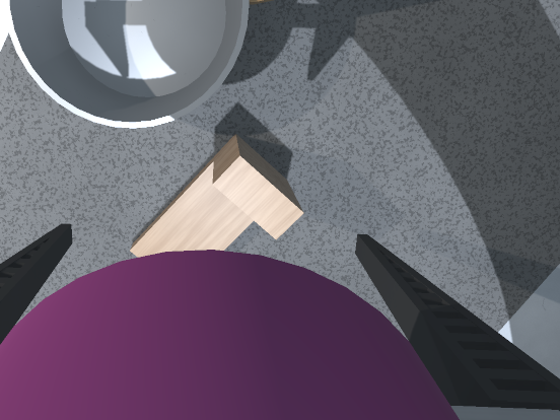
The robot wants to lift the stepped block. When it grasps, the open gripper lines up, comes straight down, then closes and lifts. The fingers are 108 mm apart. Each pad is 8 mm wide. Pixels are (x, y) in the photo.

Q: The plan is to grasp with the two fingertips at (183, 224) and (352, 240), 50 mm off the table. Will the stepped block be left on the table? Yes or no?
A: Yes
